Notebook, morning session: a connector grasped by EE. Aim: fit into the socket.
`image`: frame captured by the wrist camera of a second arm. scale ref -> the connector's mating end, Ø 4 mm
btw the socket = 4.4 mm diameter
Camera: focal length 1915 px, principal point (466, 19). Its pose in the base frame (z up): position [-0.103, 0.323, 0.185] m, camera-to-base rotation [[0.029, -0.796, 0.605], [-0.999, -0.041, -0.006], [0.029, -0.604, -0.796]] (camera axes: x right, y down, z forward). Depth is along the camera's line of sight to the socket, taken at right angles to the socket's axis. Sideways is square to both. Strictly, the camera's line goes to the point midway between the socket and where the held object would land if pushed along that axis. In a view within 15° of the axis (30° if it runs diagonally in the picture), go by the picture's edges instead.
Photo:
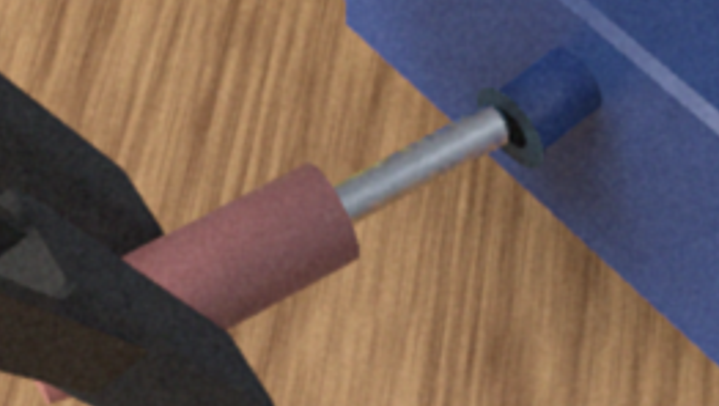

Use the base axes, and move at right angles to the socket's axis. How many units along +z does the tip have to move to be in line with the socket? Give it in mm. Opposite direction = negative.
-2
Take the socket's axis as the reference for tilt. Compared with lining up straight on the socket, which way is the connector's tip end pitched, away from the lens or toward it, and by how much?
Toward the lens, 4°
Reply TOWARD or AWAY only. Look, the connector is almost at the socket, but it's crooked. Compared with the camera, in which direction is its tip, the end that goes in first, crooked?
TOWARD
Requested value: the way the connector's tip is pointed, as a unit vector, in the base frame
[0.57, -0.82, 0.00]
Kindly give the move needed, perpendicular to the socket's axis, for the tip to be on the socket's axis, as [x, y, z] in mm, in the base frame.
[0.0, 0.0, -2.5]
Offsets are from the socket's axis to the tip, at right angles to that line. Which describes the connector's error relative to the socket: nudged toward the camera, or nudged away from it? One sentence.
It's nudged toward the camera.
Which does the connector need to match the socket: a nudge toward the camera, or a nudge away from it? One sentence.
It needs a nudge away from the camera.
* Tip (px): (501, 121)
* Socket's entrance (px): (510, 128)
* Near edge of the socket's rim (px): (518, 122)
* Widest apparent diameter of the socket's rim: 48 px
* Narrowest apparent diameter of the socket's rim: 20 px
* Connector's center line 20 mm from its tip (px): (311, 221)
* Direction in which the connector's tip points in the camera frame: [0.84, -0.42, 0.35]
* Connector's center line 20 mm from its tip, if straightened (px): (333, 248)
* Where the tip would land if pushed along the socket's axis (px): (511, 113)
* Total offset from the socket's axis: 2 mm
